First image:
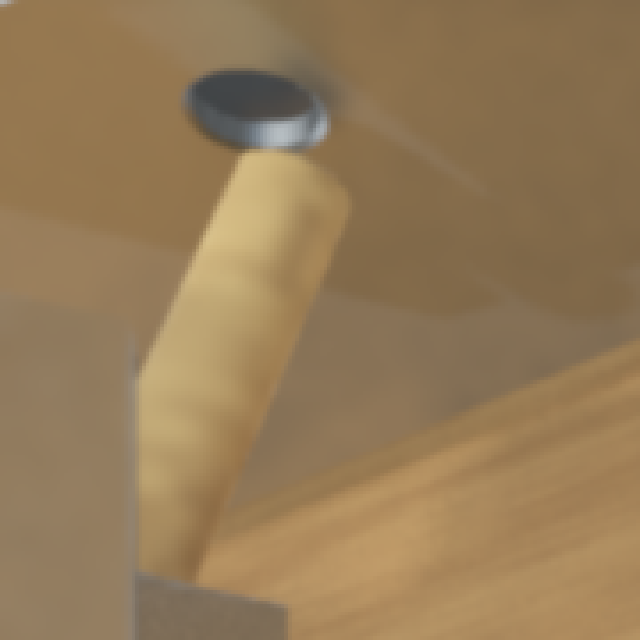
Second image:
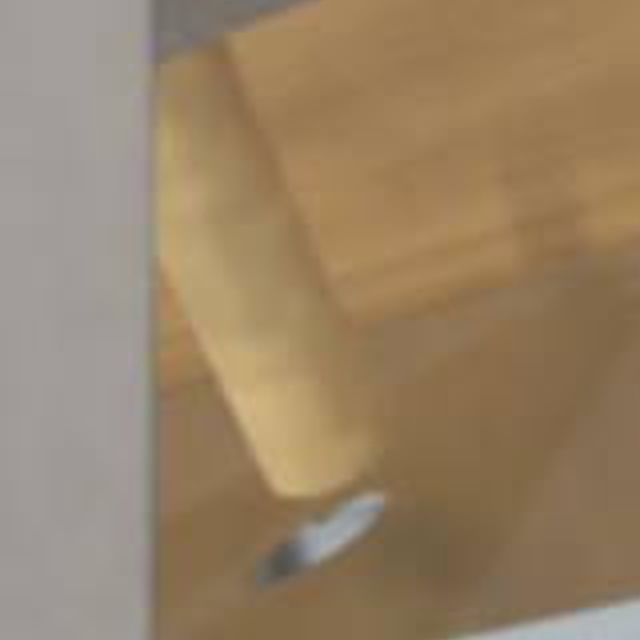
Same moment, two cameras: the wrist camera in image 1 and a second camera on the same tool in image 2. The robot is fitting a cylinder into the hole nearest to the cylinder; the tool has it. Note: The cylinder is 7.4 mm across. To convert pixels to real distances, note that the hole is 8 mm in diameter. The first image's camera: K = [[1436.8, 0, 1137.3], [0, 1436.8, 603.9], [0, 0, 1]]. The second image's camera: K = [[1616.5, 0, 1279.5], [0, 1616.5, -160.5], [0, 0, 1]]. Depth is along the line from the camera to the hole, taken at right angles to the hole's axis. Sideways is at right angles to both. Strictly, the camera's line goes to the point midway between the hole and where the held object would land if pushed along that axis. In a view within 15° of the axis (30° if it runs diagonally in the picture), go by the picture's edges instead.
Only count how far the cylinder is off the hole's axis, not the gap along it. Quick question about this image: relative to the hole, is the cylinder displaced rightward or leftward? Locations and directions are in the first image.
It's displaced rightward.
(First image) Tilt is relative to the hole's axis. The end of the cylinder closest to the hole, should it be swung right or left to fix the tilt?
It should be swung left.
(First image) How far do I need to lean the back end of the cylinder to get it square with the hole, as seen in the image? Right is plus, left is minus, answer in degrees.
20.1°
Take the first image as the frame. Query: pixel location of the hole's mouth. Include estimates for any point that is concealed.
(256, 114)
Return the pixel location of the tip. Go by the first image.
(300, 175)
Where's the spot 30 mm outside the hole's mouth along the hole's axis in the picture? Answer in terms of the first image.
(274, 484)
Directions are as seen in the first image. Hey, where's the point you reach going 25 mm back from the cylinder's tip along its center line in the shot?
(169, 474)
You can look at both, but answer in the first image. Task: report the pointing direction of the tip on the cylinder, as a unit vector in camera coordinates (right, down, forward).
[0.11, -0.91, 0.40]
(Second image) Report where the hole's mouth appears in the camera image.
(316, 539)
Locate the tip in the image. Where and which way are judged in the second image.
(338, 463)
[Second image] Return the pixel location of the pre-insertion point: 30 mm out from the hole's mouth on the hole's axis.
(77, 119)
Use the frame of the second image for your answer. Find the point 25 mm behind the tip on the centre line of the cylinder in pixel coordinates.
(190, 141)
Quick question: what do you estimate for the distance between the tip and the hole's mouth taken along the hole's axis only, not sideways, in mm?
3 mm
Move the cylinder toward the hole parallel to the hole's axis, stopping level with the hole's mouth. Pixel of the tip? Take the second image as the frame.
(360, 502)
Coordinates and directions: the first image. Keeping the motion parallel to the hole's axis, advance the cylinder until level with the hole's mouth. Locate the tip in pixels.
(298, 142)
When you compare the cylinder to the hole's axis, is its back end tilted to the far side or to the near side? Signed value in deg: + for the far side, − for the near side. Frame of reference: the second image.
-20.9
